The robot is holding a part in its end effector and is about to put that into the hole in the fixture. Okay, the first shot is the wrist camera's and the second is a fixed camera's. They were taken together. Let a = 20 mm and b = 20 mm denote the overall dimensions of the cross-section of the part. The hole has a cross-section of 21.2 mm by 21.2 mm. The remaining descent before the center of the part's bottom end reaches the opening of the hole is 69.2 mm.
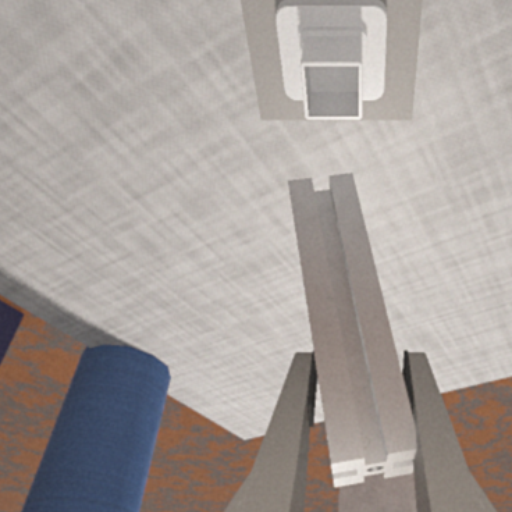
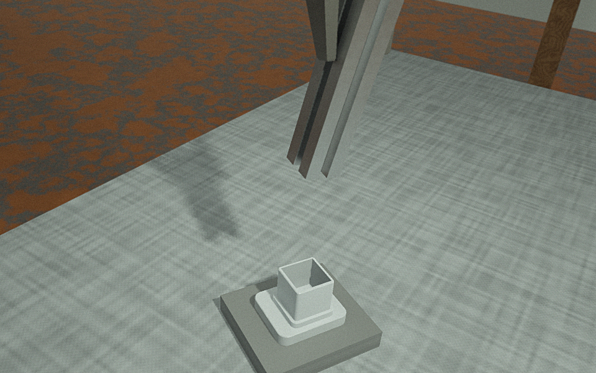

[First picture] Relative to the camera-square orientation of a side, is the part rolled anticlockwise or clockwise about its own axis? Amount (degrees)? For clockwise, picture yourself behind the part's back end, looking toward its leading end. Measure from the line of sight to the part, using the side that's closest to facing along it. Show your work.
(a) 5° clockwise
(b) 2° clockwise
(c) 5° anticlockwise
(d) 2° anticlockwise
Across its leading end, its midline runs from (291, 204) to (352, 196)
Square to the camera, that would run from (291, 206) to (352, 194)
So it's rolled about 5° clockwise
Answer: a

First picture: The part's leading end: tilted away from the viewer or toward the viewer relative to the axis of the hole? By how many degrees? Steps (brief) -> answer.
If it were straight, the part would be seen about 40° from end-on
It's seen about 45° from end-on
Its back end leans 45 - 40 = 5° away from the viewer, so its leading end points toward the viewer
Answer: toward, 5°

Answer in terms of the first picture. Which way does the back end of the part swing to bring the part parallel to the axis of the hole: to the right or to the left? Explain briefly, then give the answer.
Leading end at (322, 200)
50 mm back along its center line: (347, 331)
If it were straight, that would be at (314, 324)
The difference has a component of 34.7 px to the right
At about 3.71 px/mm, that's 34.7 / 3.71 = 9.4 mm
Its back end leans asin(9.4 / 50) = 11° that way, so its leading end points to the left
Answer: left

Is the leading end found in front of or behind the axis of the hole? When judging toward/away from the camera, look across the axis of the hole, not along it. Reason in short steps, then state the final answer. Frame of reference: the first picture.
The first picture: leading end at (322, 200), hole at (332, 92)
The second picture: leading end at (312, 167), hole at (306, 274)
Let g be the gap along the axis, d the offset away from the first picture's camera, and s the offset to the right in the first picture
s ≈ -1.3 mm
In the first picture it looks 31.6 mm out along the axis: 0.49 g + 0.87 d + 0.01 s = 31.6
In the second picture it looks 53.2 mm out along the axis: 0.75 g - 0.58 d + 0.31 s = 53.2
Solving: g = 69.4 mm, d = -2.7 mm
Answer: in front

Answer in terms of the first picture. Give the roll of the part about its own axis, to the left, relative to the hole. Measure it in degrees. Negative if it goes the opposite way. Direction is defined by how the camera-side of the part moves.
0

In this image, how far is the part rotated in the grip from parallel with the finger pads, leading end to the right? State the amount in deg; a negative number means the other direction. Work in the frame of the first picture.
-10

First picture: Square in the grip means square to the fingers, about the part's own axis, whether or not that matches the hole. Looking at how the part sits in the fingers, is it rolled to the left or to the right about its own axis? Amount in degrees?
0°
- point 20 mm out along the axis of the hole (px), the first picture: (330, 120)
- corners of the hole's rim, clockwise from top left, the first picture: (303, 66), (358, 66), (358, 117), (308, 117)
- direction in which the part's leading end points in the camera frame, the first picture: [-0.18, -0.85, 0.49]
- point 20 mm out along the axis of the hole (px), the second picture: (308, 246)
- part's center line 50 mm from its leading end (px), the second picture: (343, 74)
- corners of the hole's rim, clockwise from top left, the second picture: (280, 268), (312, 258), (331, 280), (298, 291)
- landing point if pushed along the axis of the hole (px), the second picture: (302, 272)
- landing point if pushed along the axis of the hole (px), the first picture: (329, 86)

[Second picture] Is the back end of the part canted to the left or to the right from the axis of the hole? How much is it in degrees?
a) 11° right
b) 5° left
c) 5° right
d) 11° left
a
